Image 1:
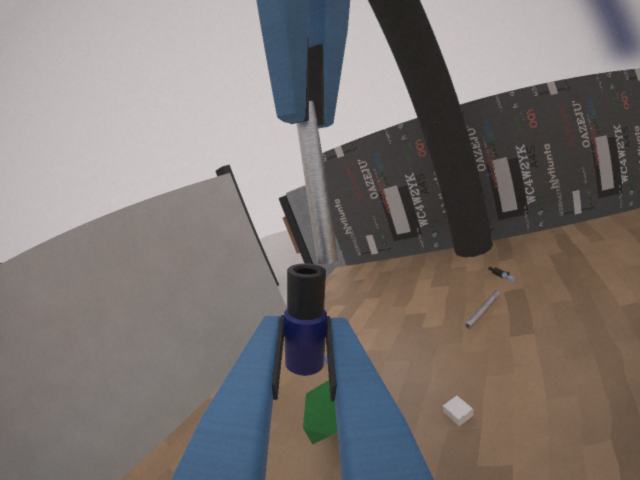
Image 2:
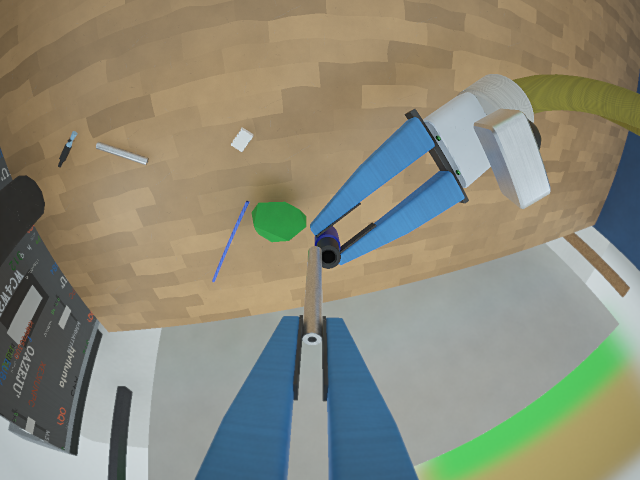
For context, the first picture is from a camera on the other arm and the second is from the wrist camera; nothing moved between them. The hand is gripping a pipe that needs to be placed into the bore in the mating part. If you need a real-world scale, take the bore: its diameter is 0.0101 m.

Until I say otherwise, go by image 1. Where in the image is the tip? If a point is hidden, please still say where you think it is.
(327, 261)
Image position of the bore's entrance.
(306, 269)
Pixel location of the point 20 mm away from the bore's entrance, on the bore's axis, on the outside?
(307, 226)
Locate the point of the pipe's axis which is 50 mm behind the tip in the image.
(311, 154)
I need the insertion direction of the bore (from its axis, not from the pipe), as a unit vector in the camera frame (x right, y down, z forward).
[-0.04, 0.97, 0.24]
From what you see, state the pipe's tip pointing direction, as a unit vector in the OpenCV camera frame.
[0.15, 0.98, 0.10]
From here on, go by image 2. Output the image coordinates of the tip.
(315, 252)
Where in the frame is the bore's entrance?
(328, 257)
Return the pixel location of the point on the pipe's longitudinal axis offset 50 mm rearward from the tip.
(313, 302)
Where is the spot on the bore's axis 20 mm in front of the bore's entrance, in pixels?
(329, 268)
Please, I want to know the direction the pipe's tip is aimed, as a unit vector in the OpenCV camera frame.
[0.00, -0.52, 0.86]
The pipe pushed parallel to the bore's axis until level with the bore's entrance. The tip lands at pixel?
(315, 250)
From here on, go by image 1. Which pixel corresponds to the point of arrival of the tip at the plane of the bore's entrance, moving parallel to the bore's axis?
(327, 266)
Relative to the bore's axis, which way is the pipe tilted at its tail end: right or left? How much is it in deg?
Left, 11°
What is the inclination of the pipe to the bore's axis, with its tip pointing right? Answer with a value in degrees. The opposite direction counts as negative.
11
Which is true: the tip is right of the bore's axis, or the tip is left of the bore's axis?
Right
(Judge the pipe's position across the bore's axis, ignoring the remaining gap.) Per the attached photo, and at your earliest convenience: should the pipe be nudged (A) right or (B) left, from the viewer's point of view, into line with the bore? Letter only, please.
B
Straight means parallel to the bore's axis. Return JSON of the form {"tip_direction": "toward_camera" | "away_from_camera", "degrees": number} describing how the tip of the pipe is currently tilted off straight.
{"tip_direction": "toward_camera", "degrees": 8}
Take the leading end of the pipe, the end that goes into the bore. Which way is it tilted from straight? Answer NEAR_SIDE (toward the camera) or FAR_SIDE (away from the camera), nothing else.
NEAR_SIDE
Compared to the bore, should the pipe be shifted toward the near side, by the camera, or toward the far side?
Toward the near side, 5 mm.
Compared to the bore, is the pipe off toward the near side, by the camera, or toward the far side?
Toward the far side, 5 mm.
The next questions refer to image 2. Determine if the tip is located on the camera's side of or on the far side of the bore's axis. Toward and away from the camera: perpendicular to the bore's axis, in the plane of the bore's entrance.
Camera's side
